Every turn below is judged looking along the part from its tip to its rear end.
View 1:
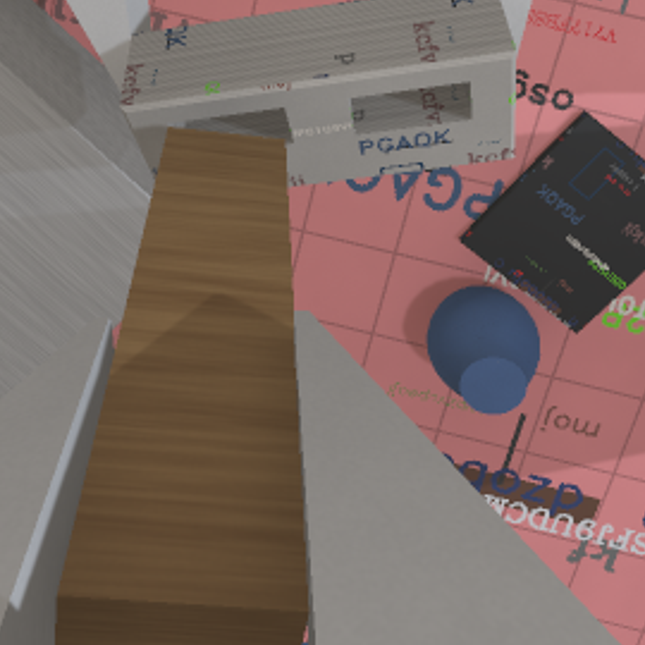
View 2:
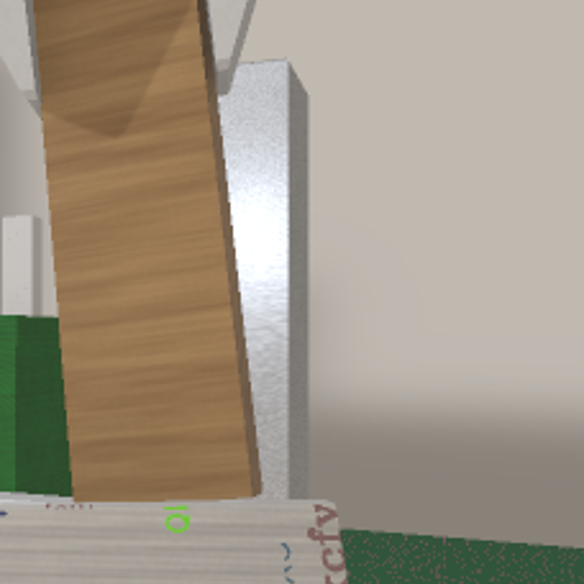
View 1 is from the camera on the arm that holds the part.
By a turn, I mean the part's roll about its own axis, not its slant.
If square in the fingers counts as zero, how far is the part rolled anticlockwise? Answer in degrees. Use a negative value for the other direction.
+9
